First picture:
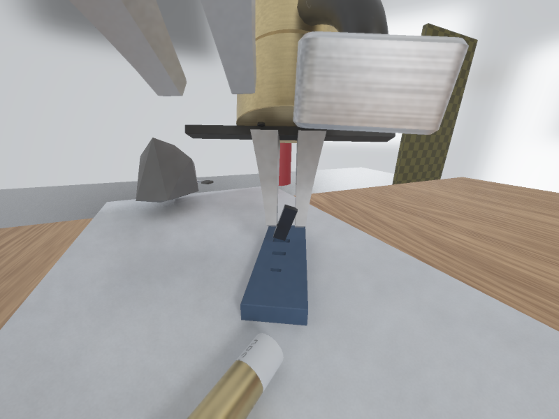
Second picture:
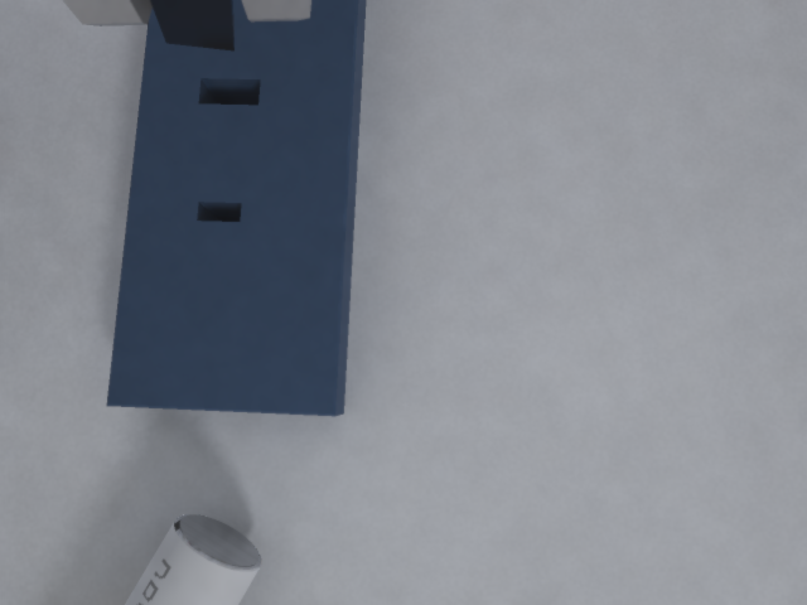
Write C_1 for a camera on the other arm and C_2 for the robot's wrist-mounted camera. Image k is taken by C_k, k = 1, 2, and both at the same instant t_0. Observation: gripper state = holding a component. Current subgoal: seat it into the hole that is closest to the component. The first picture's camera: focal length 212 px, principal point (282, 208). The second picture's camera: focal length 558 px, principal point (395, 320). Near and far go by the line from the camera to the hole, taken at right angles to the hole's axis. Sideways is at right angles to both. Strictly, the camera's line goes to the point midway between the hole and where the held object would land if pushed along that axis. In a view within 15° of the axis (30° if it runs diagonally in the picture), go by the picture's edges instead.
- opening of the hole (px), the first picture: (279, 253)
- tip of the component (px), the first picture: (279, 237)
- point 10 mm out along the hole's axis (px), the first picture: (279, 240)
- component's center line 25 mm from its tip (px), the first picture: (290, 209)
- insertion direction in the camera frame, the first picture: [-0.02, 0.94, 0.33]
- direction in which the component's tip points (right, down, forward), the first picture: [-0.29, 0.78, 0.55]
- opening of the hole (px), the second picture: (229, 91)
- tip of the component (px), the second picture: (200, 33)
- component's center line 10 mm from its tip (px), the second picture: (194, 2)
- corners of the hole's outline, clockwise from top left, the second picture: (201, 78), (260, 79), (258, 105), (198, 103)
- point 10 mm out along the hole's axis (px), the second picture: (206, 53)
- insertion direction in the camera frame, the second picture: [0.04, 0.13, 0.99]
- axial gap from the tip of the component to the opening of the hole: 11.8 mm
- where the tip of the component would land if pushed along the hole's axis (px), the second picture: (229, 81)
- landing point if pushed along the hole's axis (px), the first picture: (279, 252)
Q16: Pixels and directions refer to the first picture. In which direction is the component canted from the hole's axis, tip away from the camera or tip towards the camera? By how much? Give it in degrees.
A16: away, 15°
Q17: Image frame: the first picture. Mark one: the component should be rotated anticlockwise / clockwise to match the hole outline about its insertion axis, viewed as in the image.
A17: clockwise
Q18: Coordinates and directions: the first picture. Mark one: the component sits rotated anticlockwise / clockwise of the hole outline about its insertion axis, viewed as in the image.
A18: anticlockwise
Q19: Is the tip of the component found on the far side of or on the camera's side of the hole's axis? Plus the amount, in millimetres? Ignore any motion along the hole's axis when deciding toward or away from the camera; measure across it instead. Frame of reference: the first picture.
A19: far side, 1.7 mm
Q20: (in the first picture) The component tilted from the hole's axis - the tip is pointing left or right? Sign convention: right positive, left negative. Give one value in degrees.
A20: -16
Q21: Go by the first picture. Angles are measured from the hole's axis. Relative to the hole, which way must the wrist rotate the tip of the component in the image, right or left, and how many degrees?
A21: Right, 16 degrees
